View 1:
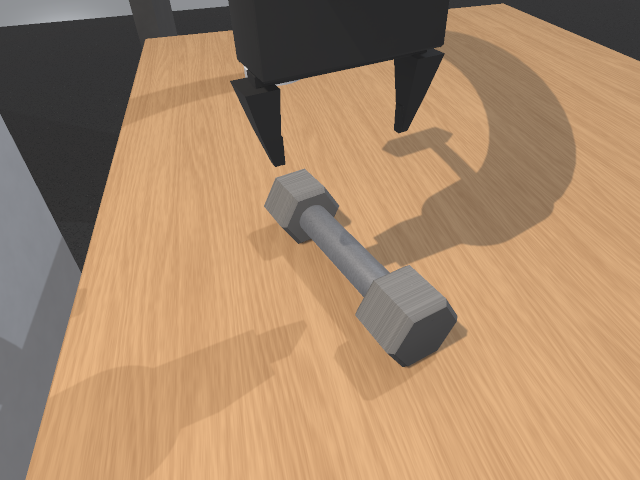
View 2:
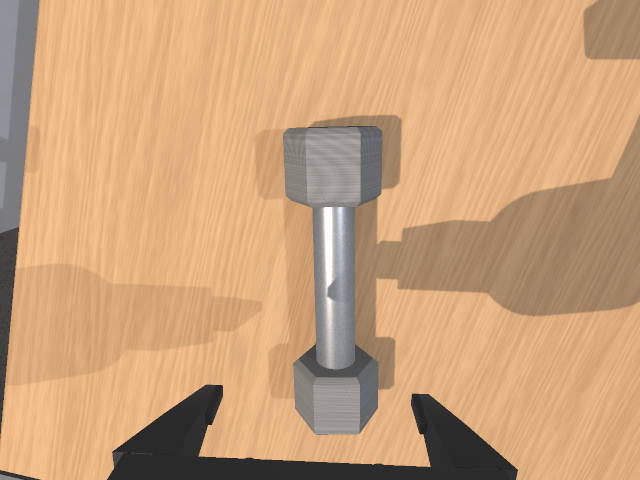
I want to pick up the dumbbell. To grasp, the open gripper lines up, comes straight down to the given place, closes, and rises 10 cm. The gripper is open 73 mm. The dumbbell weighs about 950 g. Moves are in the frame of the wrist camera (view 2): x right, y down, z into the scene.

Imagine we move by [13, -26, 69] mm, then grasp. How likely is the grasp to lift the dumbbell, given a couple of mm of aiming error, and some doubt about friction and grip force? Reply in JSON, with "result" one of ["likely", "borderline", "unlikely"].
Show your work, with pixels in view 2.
Open fingertips: [274, 298] and [406, 303]
Their height above the table: 41 mm
Way in: clear.
Between the pads: nothing. They close 6 mm short of it.
Answer: {"result": "unlikely"}
